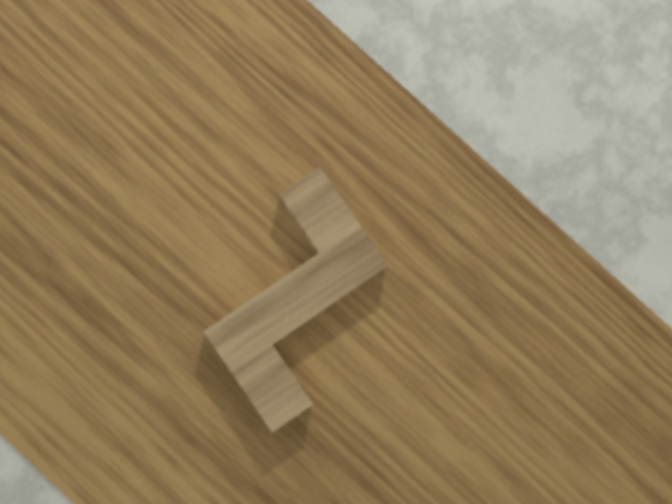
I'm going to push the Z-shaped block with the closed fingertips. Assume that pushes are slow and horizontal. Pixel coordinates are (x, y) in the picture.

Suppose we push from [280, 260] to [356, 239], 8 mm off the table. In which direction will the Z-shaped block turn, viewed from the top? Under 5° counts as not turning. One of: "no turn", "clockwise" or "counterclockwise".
clockwise
